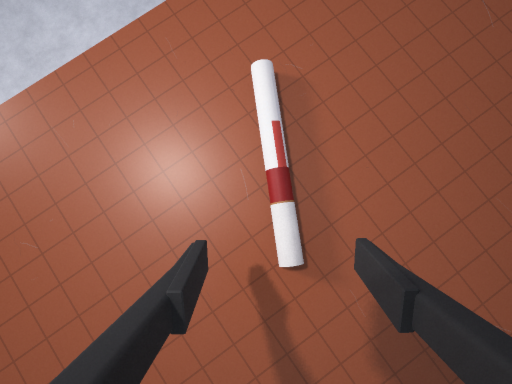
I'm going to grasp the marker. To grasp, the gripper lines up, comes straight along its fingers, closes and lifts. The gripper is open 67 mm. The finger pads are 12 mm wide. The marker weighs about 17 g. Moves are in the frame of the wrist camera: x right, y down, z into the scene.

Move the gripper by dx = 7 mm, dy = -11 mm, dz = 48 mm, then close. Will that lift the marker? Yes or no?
No

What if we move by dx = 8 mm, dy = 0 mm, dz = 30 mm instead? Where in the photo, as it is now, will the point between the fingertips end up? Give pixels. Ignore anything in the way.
(290, 243)
